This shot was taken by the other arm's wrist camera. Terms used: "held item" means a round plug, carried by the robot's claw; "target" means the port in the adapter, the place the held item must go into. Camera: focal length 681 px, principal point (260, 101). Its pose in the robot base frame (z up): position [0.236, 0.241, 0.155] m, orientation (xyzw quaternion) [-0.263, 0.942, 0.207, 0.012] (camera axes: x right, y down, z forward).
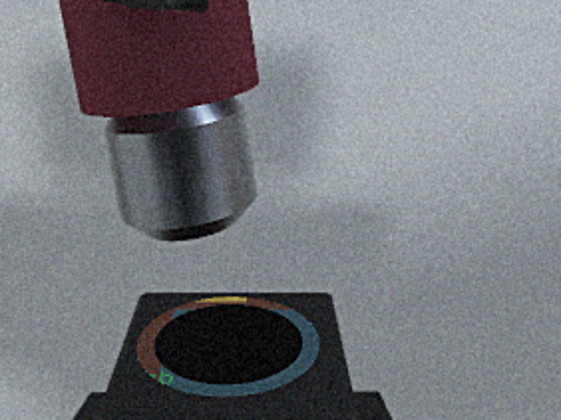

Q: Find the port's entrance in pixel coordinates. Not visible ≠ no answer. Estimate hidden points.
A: (228, 340)
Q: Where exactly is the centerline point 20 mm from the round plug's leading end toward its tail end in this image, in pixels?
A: (161, 36)
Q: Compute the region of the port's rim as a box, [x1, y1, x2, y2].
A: [154, 304, 302, 385]
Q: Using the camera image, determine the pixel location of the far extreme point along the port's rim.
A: (226, 304)
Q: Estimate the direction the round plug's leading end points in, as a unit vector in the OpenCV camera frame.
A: [0.14, 0.97, 0.20]
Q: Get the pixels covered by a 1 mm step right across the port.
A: 9.6
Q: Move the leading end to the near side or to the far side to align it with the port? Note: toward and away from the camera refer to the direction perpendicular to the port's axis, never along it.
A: near side
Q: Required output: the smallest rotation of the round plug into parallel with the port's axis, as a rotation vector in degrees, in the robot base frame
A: [0, 2, -8]
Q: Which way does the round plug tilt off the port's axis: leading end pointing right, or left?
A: right
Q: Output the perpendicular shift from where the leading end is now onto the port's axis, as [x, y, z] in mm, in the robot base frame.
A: [-3.4, -2.8, 3.3]
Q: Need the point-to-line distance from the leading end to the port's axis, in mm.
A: 5.5 mm
